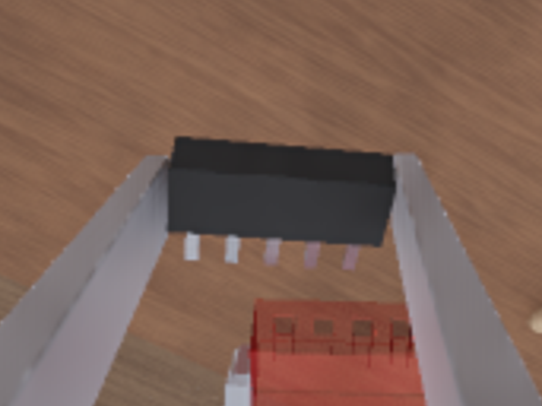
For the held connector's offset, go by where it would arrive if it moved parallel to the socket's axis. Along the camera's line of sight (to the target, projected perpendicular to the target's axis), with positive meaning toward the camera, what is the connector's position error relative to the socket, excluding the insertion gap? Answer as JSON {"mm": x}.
{"mm": -8.0}
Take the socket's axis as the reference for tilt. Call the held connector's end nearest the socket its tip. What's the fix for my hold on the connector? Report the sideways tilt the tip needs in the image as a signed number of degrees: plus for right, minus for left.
7°
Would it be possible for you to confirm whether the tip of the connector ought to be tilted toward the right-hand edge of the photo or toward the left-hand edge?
It ought to be tilted toward the right-hand edge.
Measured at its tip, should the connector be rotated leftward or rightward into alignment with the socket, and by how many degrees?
Rightward, 7°
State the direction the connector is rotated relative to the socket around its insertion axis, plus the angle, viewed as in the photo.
counterclockwise, 3°
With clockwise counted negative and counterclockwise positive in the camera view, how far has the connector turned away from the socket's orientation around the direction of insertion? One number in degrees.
+3°
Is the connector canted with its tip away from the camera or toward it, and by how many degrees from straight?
Tip away from the camera, 3°
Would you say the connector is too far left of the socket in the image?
Yes
